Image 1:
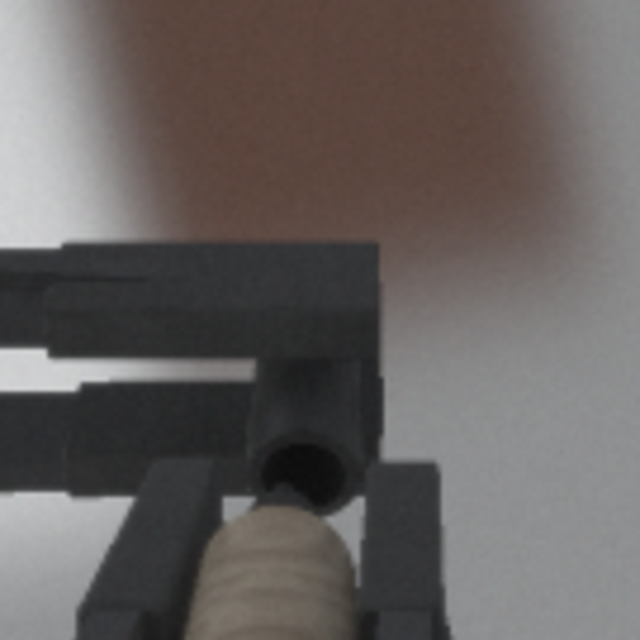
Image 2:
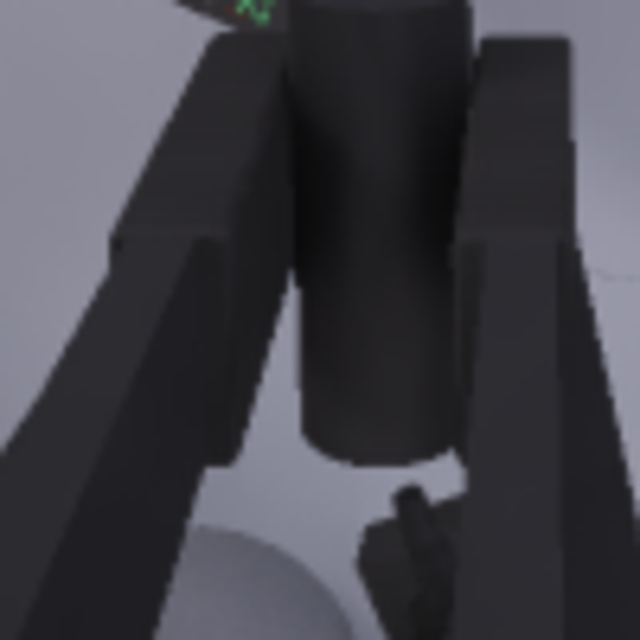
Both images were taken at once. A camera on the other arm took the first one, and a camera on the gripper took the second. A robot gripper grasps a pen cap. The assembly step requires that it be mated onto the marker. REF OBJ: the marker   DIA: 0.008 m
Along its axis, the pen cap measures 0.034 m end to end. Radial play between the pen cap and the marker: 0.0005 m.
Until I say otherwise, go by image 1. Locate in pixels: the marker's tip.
(285, 492)

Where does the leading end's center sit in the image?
(303, 477)

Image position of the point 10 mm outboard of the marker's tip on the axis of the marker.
(287, 463)

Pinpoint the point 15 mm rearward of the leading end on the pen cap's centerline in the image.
(307, 394)

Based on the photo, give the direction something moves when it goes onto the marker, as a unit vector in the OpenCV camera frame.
[0.04, 0.29, -0.96]

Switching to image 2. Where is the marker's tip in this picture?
(406, 493)

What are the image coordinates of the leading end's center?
(387, 427)

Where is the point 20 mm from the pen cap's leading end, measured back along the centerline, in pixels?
(382, 169)

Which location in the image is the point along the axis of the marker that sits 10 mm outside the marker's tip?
(355, 376)

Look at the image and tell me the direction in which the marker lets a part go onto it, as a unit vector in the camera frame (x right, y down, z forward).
[0.34, 0.89, 0.29]

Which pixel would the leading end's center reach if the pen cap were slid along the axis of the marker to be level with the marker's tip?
(410, 479)

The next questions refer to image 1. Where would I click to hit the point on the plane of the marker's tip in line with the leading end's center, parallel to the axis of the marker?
(303, 490)

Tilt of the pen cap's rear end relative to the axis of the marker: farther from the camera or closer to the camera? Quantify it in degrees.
20° closer

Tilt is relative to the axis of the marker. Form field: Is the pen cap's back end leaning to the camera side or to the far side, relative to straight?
The back end leans 20° to the camera side.

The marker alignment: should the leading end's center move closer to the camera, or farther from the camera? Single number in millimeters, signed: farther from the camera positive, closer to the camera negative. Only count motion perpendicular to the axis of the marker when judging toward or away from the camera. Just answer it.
0.3

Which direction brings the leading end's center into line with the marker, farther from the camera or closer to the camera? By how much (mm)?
0.3 mm farther

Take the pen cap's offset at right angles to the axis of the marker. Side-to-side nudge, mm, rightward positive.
-1.9 mm
